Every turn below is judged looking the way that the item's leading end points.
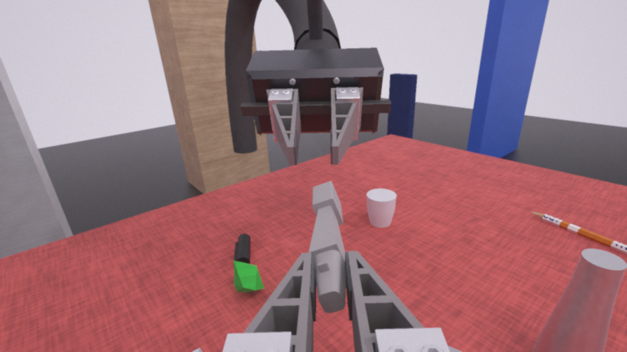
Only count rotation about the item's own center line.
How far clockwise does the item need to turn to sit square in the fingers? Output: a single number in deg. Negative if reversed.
19

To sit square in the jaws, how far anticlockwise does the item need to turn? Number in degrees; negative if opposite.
-19
